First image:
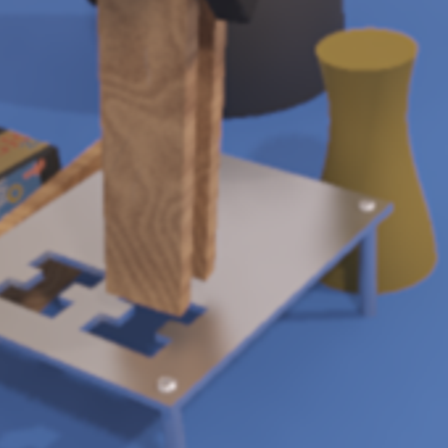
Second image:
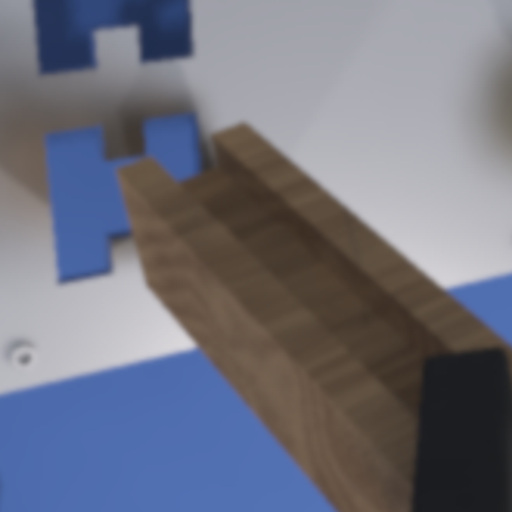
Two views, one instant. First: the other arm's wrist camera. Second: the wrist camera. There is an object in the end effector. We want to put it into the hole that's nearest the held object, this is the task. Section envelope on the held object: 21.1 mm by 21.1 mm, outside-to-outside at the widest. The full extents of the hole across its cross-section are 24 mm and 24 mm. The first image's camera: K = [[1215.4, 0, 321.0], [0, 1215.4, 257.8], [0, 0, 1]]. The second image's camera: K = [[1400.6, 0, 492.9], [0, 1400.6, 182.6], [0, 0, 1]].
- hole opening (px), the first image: [144, 318]
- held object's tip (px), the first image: [161, 283]
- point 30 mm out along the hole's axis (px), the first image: [129, 221]
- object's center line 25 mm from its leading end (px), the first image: [161, 206]
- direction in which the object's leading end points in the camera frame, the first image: [-0.09, 0.78, 0.62]
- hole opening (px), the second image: [128, 197]
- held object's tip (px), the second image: [192, 201]
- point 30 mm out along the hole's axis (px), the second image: [205, 253]
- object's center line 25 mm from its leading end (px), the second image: [262, 271]
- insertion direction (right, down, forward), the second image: [-0.56, -0.25, 0.79]
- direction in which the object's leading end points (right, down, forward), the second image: [-0.55, -0.39, 0.74]
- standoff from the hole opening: 6.5 mm
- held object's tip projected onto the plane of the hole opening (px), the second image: [176, 190]
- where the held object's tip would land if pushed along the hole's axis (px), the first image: [163, 303]
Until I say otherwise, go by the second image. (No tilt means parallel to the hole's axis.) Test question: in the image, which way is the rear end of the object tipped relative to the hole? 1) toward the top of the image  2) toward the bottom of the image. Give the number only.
2
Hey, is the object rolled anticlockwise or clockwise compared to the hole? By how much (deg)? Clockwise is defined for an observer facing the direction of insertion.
12.2° anticlockwise
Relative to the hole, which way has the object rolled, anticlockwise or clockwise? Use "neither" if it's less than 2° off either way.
anticlockwise
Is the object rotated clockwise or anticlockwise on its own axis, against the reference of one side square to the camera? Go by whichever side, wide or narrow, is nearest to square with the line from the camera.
clockwise
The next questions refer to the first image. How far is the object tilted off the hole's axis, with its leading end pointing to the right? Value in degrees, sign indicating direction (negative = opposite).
-6.0
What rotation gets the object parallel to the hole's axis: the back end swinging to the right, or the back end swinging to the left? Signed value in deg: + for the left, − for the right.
6.0
